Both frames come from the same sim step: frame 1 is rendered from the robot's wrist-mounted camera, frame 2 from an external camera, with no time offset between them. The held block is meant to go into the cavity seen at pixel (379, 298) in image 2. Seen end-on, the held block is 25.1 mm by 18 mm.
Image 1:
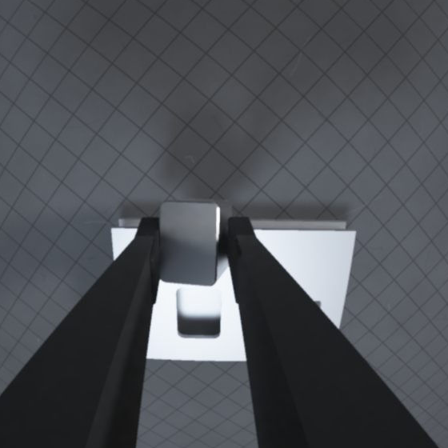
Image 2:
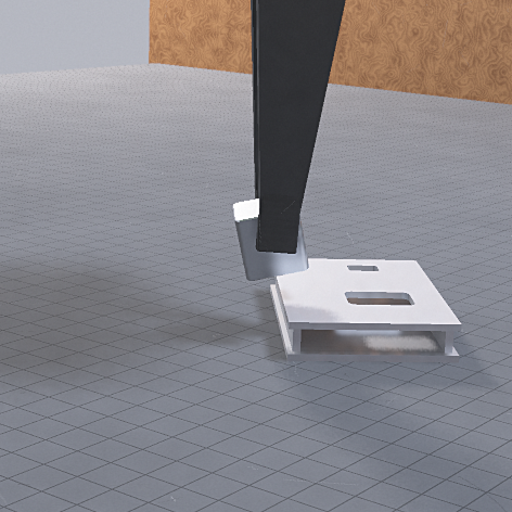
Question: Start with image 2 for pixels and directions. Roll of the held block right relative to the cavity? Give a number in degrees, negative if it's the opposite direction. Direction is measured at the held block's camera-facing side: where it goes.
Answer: 0.0

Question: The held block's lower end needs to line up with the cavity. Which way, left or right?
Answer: right

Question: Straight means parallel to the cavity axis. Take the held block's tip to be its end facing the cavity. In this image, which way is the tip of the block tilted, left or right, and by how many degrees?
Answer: Right, 11.2 degrees

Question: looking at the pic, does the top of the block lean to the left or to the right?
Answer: left

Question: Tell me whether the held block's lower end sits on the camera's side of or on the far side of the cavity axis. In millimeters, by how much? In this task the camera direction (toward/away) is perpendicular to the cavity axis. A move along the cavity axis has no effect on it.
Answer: camera's side, 2 mm

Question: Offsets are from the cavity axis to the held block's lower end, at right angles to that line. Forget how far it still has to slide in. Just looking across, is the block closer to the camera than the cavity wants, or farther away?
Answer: closer

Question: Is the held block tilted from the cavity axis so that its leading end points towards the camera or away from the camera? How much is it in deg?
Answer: away, 12.8°
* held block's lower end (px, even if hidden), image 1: (206, 233)
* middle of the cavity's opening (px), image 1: (198, 314)
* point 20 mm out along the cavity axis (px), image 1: (196, 341)
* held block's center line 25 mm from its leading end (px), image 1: (188, 243)
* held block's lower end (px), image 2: (276, 266)
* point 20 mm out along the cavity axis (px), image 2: (382, 249)
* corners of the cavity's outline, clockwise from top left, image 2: (343, 291), (408, 292), (416, 305), (349, 304)
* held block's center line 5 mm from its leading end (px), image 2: (274, 255)
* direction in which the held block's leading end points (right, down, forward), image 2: [0.16, 0.89, 0.44]
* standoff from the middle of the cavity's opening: 11 mm
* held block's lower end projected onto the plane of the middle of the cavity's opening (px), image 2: (275, 294)
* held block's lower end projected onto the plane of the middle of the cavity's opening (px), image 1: (207, 224)

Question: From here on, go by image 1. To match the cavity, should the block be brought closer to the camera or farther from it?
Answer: Farther

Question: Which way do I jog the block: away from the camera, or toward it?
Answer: away
